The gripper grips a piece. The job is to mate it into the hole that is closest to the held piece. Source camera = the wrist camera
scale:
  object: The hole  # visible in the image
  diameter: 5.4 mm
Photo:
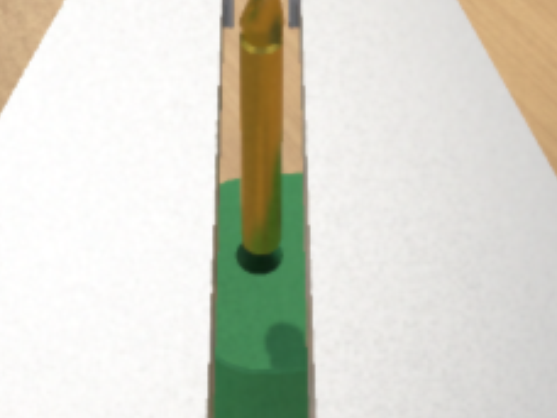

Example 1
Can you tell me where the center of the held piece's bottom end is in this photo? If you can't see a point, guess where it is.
(261, 240)
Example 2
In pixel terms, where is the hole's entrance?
(259, 255)
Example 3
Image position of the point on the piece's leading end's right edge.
(277, 240)
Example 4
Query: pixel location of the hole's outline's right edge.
(283, 255)
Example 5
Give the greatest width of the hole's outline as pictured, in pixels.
47 px
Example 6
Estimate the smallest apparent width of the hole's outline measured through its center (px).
39 px
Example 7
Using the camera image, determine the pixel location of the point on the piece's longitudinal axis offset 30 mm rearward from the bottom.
(261, 44)
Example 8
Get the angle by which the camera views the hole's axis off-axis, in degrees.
37°
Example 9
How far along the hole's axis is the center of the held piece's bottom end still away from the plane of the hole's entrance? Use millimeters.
6.2 mm
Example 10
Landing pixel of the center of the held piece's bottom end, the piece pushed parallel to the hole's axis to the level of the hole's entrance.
(261, 275)
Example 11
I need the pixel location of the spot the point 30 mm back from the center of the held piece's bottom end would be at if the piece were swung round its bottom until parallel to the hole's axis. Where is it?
(261, 44)
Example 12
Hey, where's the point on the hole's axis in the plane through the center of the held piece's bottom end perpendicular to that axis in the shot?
(259, 219)
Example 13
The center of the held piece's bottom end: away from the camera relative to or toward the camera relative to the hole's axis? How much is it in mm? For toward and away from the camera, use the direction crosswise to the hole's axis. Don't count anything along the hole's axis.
Toward, 2.8 mm
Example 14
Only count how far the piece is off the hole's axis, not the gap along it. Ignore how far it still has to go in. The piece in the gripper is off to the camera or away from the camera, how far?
To the camera, 2.8 mm.
